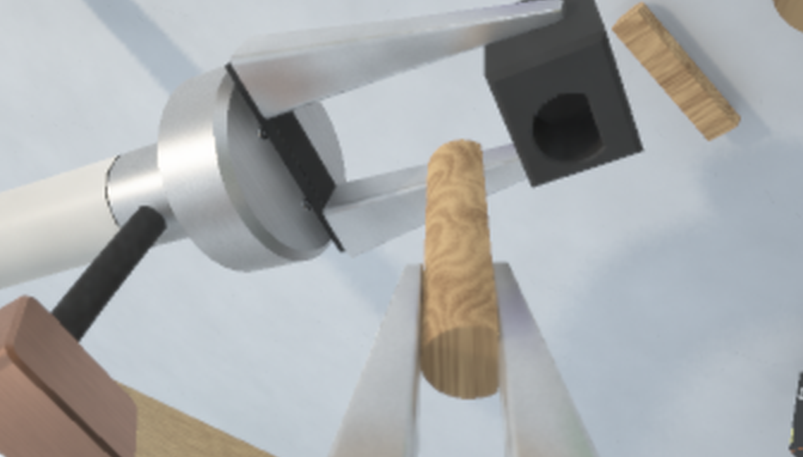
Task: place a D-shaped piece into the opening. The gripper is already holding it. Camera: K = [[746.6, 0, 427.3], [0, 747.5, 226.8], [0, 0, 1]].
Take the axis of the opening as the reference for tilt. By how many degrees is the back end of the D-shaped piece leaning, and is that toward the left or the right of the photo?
3°, toward the right.

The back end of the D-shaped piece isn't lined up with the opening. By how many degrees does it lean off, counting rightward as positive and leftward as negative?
+3°

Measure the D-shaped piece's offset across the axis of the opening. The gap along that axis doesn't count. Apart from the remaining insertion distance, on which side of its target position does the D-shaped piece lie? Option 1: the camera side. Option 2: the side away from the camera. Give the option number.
2

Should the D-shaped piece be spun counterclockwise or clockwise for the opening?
Counterclockwise

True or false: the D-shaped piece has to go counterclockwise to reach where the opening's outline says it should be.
True.

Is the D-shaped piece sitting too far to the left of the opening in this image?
Yes

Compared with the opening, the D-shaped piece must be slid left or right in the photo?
Right
